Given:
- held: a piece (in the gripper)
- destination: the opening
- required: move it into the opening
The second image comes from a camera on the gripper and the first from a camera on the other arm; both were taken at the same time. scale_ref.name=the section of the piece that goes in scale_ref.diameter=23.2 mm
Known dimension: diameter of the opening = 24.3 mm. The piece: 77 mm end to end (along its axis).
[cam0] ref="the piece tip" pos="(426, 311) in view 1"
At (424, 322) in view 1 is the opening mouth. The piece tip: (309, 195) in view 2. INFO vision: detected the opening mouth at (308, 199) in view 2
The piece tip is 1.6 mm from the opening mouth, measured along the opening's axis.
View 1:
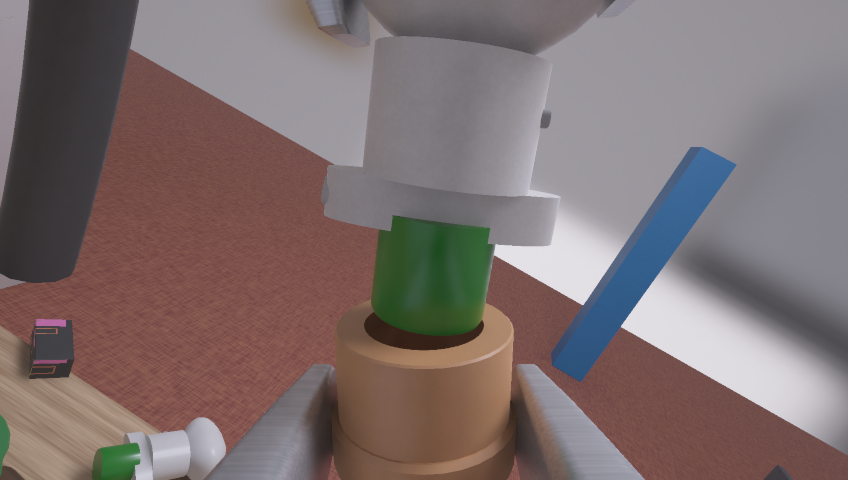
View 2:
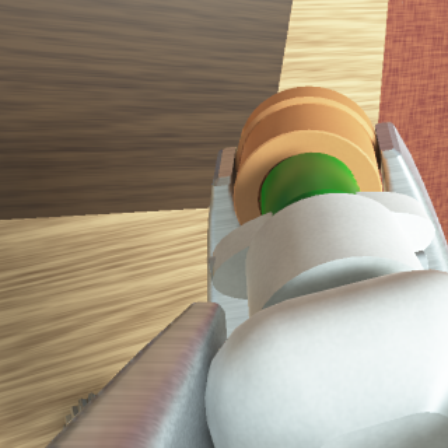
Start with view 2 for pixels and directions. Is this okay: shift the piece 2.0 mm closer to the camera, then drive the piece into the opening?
Not yet. That move goes the wrong way. Swing the piece's rear end 7.5° left, pivoting on its leading end. Move the piece 2.0 mm farther from the camera. Then slide it straight in.
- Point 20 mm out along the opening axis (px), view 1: (424, 226)
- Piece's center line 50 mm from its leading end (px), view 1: (463, 55)
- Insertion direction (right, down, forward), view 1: [0.00, 0.97, 0.24]
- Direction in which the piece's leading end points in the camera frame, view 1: [-0.13, 0.96, 0.24]
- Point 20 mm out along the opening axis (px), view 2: (308, 244)
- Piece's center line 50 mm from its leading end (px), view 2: (348, 329)
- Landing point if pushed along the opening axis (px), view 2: (309, 192)
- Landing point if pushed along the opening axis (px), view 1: (426, 318)
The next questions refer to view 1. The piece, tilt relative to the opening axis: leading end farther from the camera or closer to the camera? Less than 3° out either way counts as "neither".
neither
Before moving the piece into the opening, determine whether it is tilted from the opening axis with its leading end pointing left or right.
Left
